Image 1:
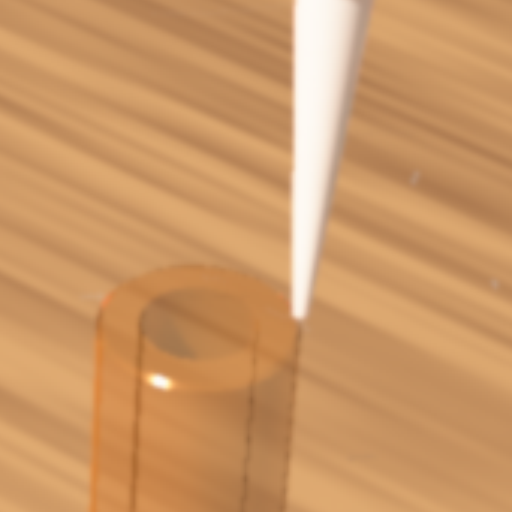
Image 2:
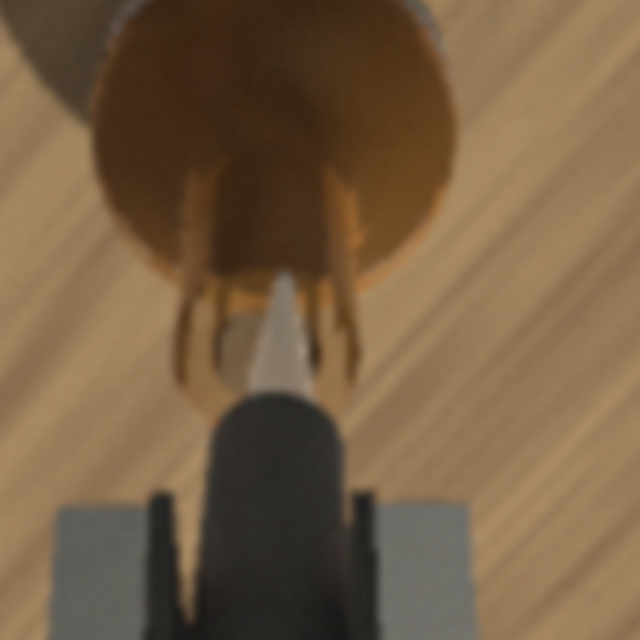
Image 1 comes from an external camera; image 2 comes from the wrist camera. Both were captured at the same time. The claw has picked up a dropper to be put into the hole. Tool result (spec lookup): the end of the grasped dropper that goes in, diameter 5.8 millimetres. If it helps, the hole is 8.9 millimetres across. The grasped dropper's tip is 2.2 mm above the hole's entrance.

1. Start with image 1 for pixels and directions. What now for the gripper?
Move the dropper 7 mm left. Then slide it straight in.
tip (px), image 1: [300, 313]
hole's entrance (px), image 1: [198, 323]
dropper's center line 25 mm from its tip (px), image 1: [332, 21]
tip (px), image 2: [284, 281]
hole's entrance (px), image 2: [266, 356]
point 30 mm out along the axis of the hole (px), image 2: [261, 538]
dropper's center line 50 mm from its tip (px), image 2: [269, 601]
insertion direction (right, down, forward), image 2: [-0.09, -0.45, 0.89]
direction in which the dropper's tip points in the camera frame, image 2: [-0.07, -0.43, 0.90]
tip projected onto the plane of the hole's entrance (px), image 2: [284, 270]
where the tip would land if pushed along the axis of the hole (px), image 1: [298, 336]
